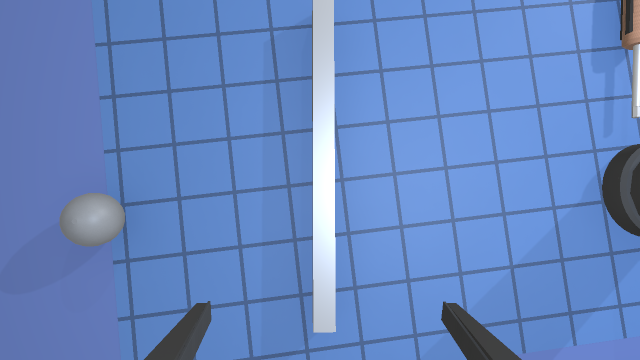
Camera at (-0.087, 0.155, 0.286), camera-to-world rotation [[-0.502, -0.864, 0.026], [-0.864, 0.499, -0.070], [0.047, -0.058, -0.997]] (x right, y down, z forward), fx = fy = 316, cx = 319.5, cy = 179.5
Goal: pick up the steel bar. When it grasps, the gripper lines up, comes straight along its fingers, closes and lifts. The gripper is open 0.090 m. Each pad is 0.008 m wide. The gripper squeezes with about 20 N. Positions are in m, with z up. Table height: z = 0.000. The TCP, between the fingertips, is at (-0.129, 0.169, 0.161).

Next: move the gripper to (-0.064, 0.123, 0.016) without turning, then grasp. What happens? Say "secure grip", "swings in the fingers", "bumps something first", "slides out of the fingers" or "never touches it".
secure grip

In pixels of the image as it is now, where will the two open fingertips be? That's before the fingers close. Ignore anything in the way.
(271, 154) and (375, 157)

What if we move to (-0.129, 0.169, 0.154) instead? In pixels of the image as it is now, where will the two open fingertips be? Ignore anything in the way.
(215, 305) and (434, 305)

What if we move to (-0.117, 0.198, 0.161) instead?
(126, 321) and (362, 321)

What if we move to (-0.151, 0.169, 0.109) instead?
(258, 311) and (421, 311)

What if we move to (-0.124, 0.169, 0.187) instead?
(176, 325) and (469, 325)
